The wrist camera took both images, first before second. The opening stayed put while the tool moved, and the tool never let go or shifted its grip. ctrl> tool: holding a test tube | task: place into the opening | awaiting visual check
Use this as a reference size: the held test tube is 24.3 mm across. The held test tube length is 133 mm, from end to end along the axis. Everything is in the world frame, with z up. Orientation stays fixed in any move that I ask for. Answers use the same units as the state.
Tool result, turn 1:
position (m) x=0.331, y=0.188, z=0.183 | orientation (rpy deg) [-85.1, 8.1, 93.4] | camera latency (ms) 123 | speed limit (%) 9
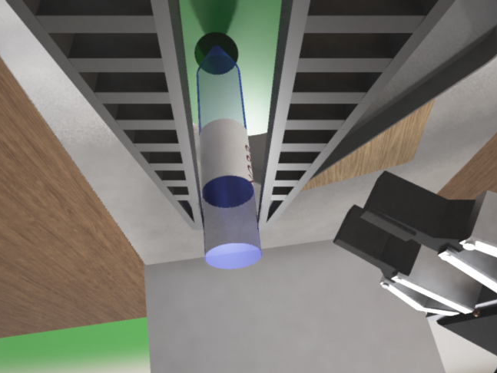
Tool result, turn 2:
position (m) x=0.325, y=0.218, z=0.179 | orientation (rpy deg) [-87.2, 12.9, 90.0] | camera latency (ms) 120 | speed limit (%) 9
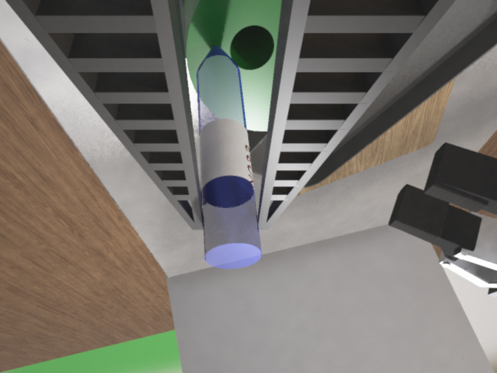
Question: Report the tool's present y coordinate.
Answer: 0.218 m
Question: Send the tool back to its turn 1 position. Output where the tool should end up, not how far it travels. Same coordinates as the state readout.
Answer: x=0.331, y=0.188, z=0.183
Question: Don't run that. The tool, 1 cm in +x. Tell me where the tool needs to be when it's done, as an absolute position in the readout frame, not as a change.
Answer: x=0.335, y=0.218, z=0.179
